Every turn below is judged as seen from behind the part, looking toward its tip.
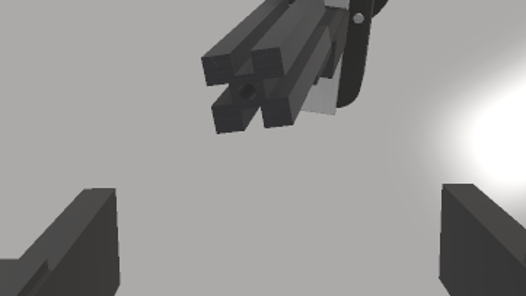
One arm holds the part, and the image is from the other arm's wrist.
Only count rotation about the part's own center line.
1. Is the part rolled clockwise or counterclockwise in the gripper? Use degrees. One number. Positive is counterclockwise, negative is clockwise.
-15
